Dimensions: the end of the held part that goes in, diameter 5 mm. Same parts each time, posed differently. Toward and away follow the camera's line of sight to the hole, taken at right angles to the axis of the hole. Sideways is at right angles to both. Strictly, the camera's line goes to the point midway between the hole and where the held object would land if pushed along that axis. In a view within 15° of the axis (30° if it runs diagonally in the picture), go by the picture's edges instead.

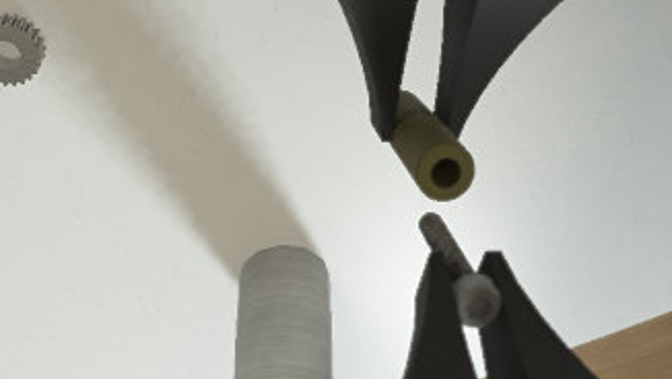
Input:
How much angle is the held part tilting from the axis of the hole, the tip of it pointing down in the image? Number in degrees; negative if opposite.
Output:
1

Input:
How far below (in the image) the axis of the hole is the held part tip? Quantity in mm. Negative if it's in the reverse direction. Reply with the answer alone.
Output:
8.2

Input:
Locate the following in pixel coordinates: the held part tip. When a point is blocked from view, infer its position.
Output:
(430, 223)

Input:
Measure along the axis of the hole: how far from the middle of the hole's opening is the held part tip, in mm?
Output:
5.9 mm

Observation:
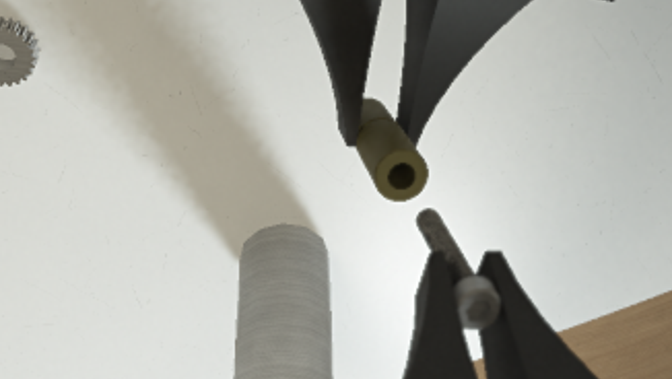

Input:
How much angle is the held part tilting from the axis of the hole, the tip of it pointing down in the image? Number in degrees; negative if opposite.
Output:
0

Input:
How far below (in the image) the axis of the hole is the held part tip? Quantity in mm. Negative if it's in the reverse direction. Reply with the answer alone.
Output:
0.0

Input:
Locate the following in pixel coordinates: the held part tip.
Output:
(427, 219)

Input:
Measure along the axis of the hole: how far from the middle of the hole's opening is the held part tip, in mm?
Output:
21.0 mm

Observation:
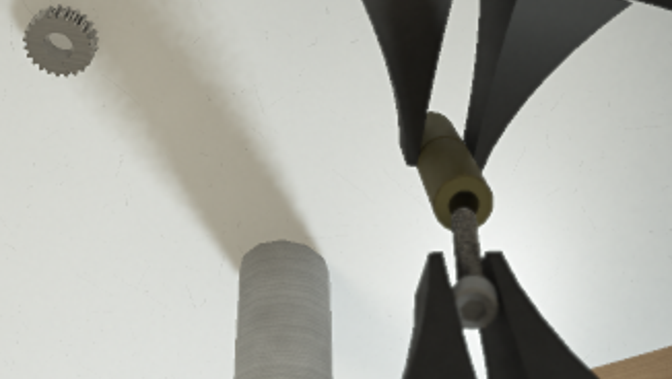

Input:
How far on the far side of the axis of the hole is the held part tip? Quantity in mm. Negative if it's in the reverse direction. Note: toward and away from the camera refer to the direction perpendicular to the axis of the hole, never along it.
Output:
1.1

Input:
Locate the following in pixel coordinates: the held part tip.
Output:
(463, 219)

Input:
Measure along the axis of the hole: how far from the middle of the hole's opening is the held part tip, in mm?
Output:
2.9 mm
